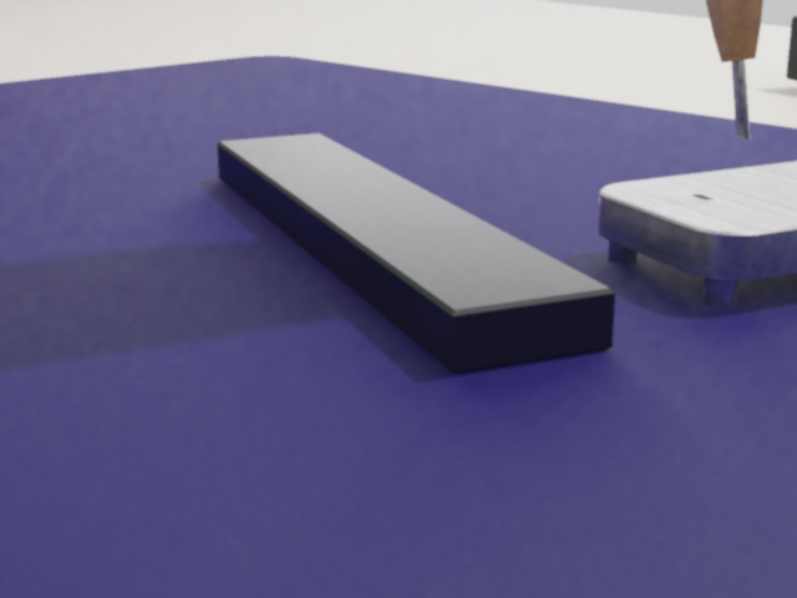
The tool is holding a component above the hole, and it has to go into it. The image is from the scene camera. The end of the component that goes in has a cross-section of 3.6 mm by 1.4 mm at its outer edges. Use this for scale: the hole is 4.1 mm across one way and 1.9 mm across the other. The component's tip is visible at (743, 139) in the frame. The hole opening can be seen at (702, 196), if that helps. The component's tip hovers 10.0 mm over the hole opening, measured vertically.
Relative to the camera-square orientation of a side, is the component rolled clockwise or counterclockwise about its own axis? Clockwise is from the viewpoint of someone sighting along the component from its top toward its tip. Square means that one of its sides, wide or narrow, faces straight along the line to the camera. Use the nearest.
counterclockwise

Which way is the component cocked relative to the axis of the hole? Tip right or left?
right

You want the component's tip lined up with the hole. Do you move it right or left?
left

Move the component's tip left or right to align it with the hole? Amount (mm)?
left, 5.7 mm

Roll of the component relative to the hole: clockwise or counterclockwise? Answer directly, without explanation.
clockwise

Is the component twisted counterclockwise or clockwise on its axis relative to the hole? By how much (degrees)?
clockwise, 23.0°

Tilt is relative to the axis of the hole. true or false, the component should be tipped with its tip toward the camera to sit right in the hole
false

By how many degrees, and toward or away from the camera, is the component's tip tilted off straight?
7.6 degrees, toward the camera.
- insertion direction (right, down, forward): [0.01, 0.95, 0.32]
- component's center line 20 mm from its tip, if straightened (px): (754, 13)
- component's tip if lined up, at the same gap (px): (707, 137)
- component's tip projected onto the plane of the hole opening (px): (737, 198)
